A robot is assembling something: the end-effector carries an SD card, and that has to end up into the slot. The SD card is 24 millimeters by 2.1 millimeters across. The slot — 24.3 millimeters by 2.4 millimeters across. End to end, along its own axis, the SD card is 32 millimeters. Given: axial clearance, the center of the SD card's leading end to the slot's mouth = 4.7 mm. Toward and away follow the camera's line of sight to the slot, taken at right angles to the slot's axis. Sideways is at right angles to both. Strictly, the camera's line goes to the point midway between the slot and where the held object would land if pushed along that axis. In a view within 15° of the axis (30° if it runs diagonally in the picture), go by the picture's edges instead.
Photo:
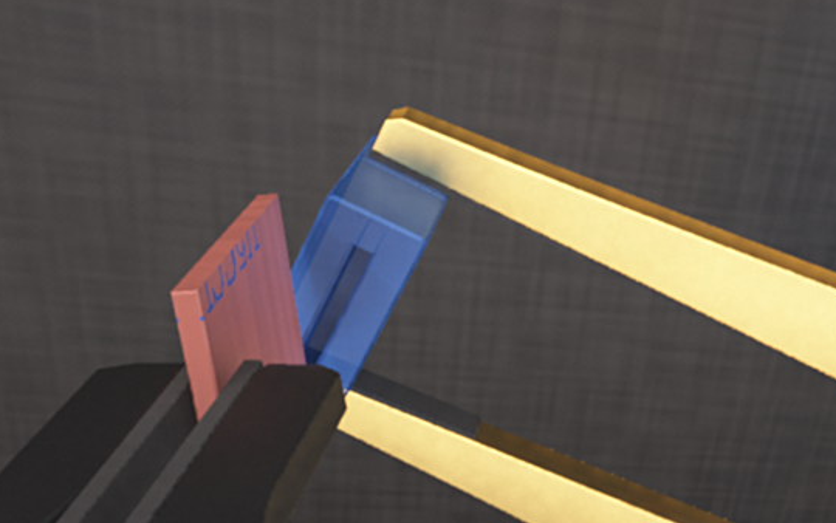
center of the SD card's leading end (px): [284, 291]
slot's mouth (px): [323, 328]
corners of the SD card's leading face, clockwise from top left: [258, 194], [278, 193], [309, 381], [290, 383]
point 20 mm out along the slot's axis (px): [271, 417]
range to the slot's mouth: 13.6 cm
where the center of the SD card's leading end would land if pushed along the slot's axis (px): [296, 274]
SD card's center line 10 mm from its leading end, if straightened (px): [255, 332]
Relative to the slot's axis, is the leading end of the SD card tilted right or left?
left
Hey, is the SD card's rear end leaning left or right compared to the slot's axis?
right
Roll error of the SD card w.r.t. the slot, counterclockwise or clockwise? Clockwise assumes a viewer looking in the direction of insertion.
counterclockwise
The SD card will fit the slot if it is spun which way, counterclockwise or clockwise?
clockwise
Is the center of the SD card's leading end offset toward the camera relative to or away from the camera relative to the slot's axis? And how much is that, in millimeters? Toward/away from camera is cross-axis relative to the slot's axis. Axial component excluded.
5.0 mm toward
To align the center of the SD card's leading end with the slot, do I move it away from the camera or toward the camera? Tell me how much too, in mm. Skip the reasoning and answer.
5.0 mm away
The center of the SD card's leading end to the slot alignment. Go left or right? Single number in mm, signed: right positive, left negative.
6.0
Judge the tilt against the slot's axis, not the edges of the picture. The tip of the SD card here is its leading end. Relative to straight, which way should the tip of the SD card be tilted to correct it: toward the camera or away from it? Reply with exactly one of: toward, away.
toward
